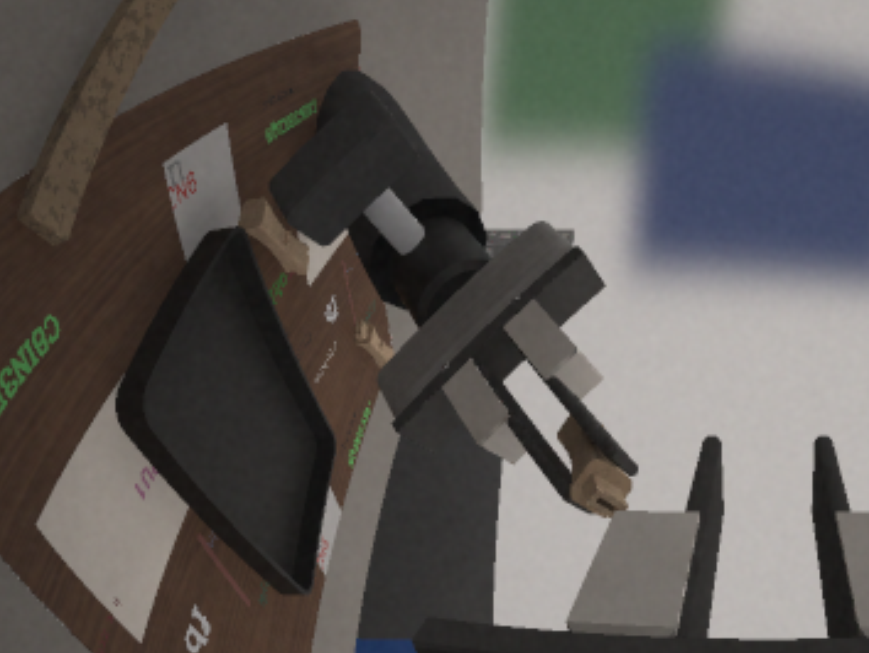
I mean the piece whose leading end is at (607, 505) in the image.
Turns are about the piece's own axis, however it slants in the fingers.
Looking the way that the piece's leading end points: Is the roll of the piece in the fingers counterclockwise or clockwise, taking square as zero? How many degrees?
12° clockwise
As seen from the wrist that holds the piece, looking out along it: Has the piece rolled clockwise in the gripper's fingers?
Yes
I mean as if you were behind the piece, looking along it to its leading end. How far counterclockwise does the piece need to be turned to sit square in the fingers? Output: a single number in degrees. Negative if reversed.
12
